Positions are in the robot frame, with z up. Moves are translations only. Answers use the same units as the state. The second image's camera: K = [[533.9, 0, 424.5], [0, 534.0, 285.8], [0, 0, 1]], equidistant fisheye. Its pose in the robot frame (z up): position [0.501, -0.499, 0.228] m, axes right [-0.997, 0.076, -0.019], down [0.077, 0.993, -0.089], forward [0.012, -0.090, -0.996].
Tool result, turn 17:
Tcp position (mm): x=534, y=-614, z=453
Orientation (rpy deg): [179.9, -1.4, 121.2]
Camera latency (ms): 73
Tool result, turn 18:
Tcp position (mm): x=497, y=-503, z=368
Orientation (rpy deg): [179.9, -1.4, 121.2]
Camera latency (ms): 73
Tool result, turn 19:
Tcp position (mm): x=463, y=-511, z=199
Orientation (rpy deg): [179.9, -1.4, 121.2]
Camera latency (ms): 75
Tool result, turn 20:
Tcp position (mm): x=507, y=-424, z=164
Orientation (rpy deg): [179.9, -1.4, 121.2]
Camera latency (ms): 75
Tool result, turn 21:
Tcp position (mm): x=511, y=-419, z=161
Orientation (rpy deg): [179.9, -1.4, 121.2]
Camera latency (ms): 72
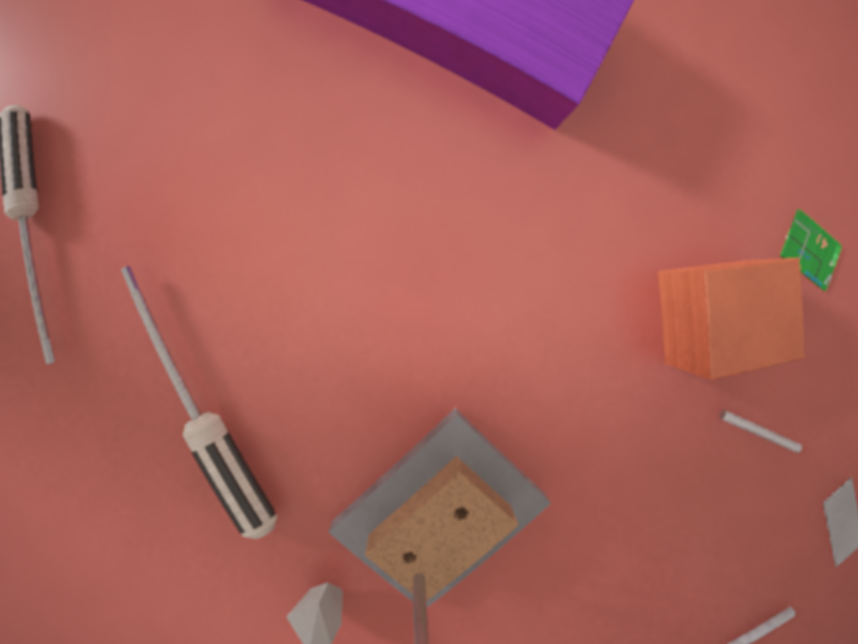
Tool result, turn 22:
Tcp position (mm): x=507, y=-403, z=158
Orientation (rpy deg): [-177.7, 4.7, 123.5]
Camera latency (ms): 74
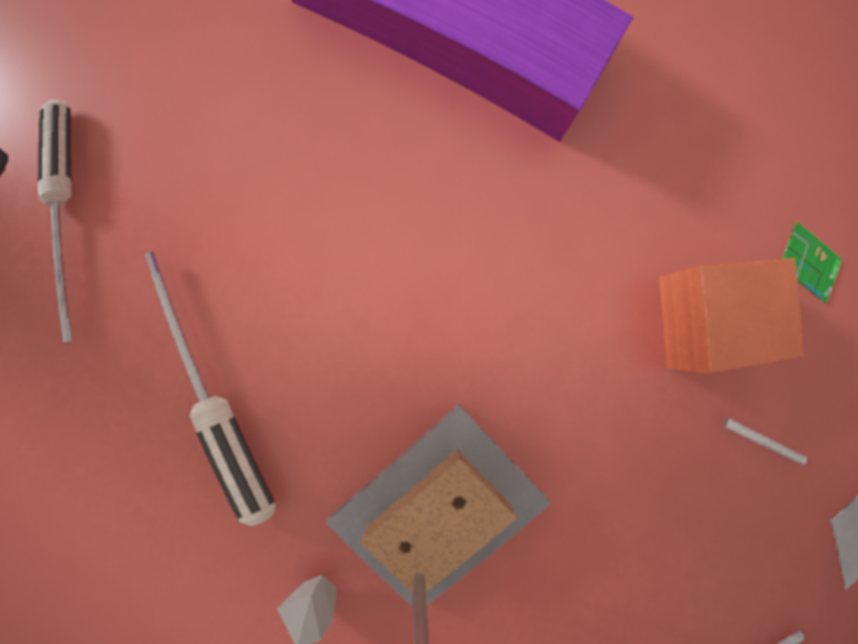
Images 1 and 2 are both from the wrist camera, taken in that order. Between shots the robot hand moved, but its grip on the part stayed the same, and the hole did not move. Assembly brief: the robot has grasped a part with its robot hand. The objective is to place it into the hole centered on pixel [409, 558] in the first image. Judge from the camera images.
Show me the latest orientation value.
[-177.7, 4.7, 123.5]
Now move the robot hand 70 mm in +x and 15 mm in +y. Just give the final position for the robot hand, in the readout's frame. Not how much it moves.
x=577, y=-388, z=158
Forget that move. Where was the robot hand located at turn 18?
x=497, y=-503, z=368
